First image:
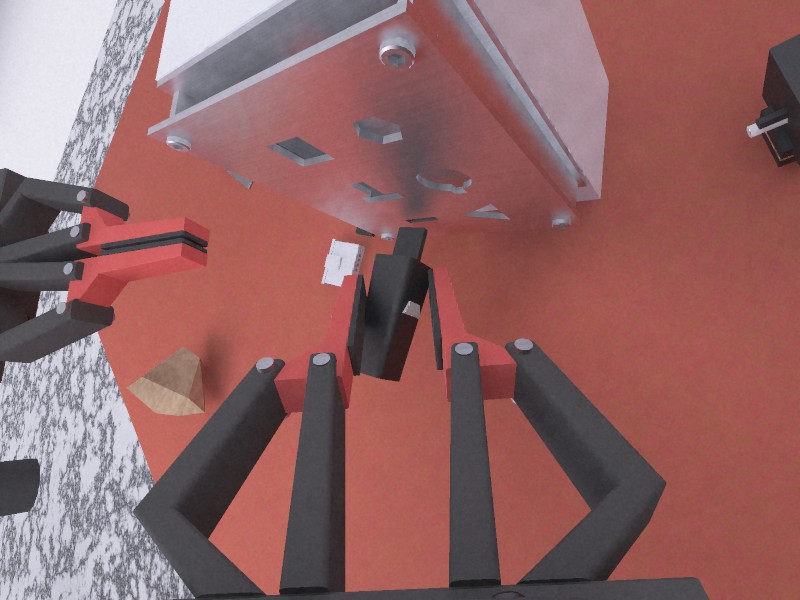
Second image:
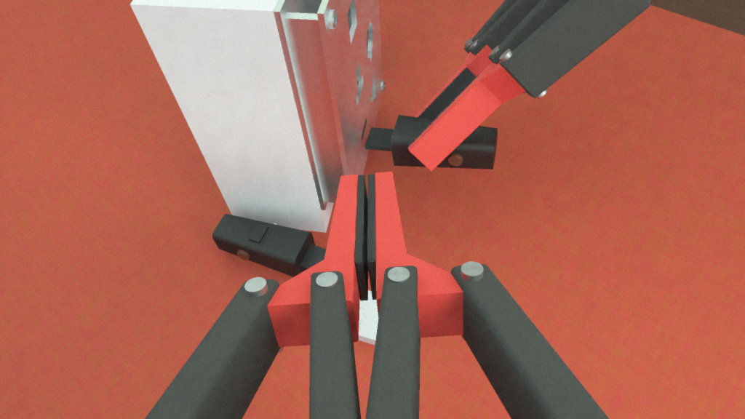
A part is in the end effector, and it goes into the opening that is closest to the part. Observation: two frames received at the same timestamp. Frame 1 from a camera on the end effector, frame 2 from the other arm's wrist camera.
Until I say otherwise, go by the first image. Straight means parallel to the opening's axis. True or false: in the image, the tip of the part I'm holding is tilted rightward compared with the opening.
True
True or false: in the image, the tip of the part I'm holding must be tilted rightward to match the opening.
False
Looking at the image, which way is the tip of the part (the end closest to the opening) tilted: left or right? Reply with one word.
right
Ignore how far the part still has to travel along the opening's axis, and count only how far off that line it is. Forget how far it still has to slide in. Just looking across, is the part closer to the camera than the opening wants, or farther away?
farther away
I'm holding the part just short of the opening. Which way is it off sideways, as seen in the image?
Left.
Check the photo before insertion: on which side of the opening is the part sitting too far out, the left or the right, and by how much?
The left, 3 mm
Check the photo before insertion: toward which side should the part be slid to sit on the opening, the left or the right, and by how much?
The right, 3 mm
